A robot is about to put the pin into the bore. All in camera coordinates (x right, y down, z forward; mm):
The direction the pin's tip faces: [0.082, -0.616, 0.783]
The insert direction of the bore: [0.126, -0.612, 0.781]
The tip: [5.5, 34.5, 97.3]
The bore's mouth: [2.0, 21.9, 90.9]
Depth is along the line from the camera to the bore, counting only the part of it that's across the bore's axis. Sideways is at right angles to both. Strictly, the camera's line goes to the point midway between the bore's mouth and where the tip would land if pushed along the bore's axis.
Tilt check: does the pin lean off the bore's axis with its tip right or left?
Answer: Left
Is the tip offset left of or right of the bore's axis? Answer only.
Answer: Right
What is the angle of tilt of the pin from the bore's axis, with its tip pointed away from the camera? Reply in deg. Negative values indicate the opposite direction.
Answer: 0
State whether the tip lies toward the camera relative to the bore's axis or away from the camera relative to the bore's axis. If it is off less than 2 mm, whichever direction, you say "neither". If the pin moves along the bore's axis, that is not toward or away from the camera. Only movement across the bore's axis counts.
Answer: Away
